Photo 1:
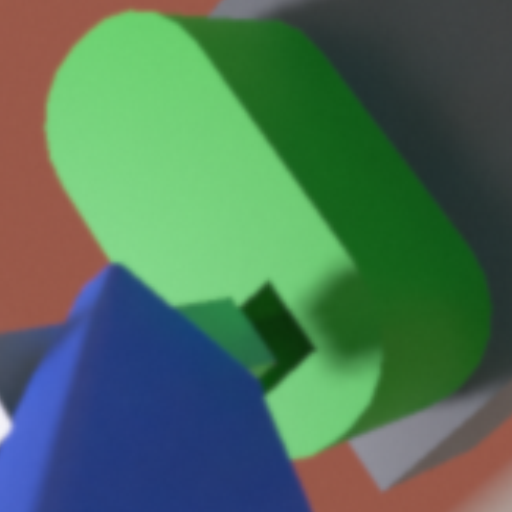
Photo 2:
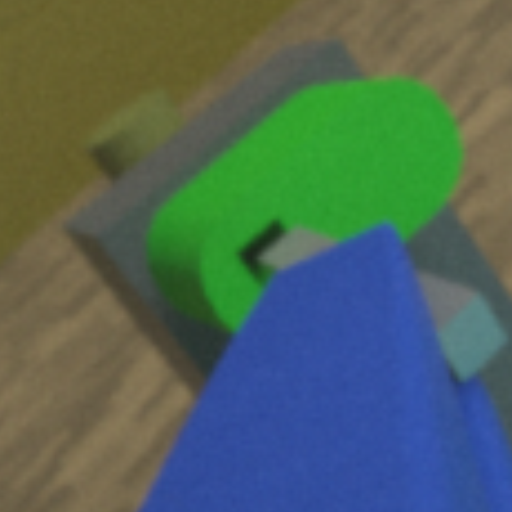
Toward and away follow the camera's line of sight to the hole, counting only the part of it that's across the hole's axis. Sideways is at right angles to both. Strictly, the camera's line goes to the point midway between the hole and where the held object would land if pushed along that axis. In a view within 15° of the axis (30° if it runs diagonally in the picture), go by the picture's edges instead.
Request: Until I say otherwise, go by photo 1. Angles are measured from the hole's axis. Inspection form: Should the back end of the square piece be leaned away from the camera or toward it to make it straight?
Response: The back end should be leaned 7° away from the camera.

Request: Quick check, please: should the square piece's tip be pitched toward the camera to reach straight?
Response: Yes

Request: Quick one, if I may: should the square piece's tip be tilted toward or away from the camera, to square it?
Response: Toward
